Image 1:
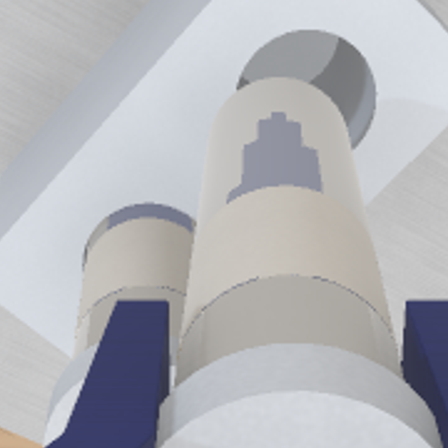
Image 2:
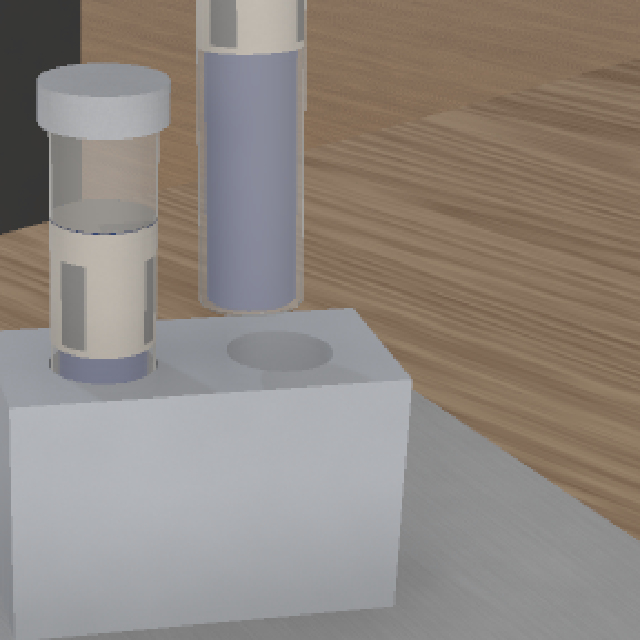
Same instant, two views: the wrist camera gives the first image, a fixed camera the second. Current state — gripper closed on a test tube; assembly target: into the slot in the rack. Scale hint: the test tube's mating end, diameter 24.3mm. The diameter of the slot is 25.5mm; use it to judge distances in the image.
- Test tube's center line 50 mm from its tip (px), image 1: [282, 250]
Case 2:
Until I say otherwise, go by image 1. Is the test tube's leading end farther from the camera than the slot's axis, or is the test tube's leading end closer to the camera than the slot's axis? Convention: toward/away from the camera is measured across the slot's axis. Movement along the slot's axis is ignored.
Farther
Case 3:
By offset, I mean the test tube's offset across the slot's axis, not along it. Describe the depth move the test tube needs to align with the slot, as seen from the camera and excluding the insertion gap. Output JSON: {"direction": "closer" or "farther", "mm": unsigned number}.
{"direction": "closer", "mm": 2.3}
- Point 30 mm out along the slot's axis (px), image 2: [285, 229]
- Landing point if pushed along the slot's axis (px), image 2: [249, 350]
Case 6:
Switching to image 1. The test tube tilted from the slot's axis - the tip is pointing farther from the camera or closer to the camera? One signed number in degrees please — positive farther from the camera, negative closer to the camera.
3.2
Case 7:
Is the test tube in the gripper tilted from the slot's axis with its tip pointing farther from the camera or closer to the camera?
Farther
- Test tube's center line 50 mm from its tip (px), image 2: [250, 88]
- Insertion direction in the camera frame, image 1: [-0.04, -0.51, 0.86]
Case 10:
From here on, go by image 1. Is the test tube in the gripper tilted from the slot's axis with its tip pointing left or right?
Right
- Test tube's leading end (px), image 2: [251, 303]
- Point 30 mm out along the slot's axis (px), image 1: [324, 156]
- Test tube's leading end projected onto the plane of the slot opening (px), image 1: [272, 126]
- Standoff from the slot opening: 11.9 mm
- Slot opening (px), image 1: [305, 102]
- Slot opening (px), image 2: [279, 350]
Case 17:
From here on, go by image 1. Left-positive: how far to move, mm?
-6.9 mm
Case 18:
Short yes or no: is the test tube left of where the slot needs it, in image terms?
Yes
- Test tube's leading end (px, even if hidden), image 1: [278, 147]
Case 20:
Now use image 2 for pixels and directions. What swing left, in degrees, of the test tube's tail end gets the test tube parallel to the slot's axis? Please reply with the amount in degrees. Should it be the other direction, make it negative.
-2.4
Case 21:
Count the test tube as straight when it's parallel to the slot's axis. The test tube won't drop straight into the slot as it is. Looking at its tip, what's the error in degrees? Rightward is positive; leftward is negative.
+2.4°
